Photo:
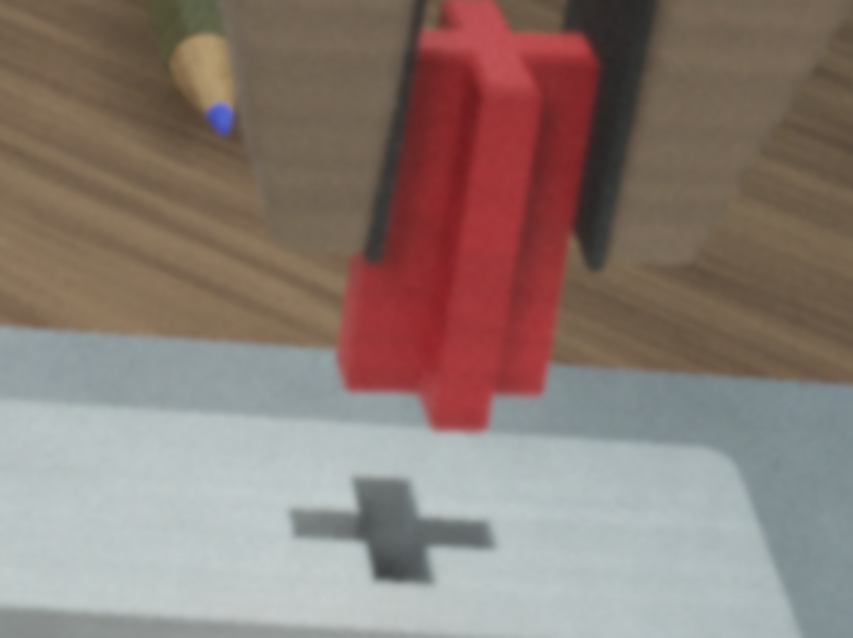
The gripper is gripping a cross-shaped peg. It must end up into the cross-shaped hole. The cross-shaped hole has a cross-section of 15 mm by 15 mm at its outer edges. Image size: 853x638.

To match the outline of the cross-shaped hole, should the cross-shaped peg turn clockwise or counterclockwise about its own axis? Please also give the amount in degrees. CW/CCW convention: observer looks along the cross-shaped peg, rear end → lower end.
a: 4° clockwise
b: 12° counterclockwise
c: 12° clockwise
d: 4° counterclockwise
a

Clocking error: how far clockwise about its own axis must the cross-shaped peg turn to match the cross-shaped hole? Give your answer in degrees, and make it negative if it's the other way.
4

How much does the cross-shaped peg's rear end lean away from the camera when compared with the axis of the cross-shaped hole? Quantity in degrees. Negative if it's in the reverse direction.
-1

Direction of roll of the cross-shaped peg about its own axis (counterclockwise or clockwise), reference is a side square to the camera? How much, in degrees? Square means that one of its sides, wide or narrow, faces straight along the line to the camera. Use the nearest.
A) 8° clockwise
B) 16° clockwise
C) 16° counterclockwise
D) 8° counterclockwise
C

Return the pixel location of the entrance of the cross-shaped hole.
(392, 526)

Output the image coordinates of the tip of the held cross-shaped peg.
(438, 383)

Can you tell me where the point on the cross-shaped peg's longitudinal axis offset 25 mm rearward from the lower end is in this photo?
(485, 76)

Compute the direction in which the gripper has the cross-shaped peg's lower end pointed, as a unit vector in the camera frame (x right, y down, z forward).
[-0.10, 0.91, 0.41]

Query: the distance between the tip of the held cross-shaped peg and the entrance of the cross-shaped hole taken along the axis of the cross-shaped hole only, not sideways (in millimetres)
12.5 mm

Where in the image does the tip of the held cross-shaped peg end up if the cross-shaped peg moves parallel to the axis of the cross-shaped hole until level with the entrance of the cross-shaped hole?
(414, 531)

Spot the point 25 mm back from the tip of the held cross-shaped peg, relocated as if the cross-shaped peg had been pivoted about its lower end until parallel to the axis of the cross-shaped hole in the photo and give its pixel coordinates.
(488, 75)
